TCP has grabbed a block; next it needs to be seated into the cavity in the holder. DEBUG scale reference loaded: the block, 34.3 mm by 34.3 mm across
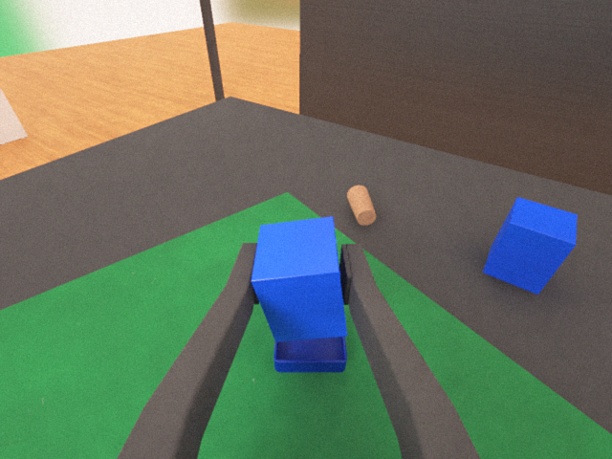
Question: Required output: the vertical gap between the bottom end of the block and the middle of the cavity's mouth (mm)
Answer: 17.7 mm

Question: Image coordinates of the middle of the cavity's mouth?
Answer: (310,329)

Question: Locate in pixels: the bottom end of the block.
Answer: (310,309)

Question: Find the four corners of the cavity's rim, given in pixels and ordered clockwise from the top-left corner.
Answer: (280,302), (339,303), (345,359), (275,359)

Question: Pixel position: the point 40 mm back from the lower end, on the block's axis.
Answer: (297,254)

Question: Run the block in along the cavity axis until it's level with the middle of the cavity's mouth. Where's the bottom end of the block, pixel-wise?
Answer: (309,328)

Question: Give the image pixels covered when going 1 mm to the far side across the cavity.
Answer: 1.6

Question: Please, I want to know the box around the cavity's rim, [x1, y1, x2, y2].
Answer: [275, 302, 345, 359]

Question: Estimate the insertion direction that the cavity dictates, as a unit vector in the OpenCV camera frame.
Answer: [-0.01, 0.77, 0.64]

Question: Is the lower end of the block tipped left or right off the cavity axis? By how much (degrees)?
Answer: right, 10 deg

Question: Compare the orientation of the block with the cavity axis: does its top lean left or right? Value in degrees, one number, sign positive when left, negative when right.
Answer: +10

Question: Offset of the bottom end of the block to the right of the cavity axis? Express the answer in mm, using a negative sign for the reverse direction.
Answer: -0.1
